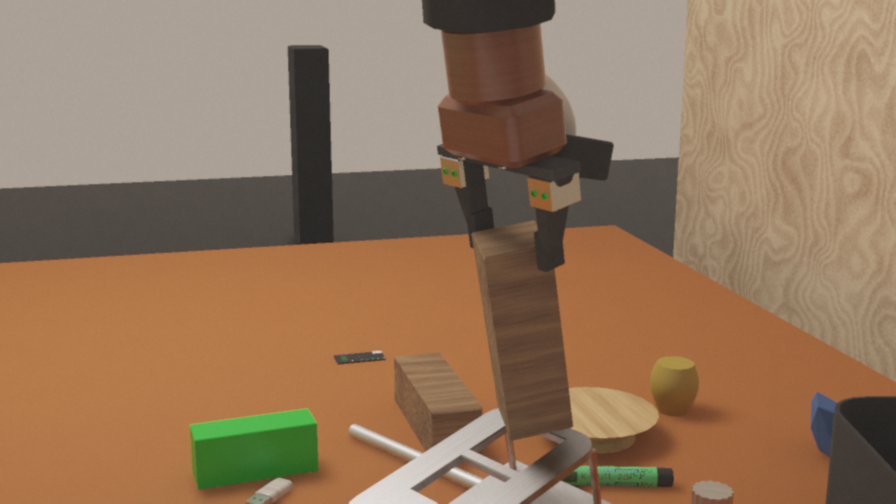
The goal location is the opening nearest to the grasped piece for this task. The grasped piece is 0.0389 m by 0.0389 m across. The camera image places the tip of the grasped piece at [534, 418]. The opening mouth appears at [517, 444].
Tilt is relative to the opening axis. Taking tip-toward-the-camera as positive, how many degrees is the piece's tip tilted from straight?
-2 degrees
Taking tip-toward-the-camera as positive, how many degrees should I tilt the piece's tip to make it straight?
2 degrees
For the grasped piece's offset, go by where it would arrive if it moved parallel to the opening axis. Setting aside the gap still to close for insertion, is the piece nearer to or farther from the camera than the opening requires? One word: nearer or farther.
farther
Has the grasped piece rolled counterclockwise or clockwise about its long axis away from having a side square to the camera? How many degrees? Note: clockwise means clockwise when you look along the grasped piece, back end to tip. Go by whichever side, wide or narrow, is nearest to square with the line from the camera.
counterclockwise, 9 deg
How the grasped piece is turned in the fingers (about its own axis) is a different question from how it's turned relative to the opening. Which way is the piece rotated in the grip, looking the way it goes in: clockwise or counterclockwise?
clockwise
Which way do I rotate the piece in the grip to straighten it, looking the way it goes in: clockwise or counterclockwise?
counterclockwise
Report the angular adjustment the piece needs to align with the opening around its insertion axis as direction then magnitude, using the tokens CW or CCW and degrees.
CCW 34
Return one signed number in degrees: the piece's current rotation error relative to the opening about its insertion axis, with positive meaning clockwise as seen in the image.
34
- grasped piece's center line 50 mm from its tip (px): [525, 348]
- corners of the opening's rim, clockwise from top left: [470, 449], [516, 418], [565, 438], [519, 471]
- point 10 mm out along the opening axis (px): [515, 430]
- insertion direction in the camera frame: [0.15, 0.92, 0.38]
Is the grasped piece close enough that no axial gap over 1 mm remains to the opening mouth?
no
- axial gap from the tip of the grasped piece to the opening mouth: 9.7 mm
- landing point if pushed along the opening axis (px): [536, 431]
